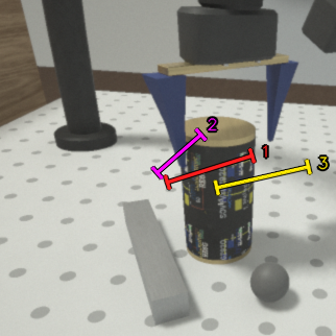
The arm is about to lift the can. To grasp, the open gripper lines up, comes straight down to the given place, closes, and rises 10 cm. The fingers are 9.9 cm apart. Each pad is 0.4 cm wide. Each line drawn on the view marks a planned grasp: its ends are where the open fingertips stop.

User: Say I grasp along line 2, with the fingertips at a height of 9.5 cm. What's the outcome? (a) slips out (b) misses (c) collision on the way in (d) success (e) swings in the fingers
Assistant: a
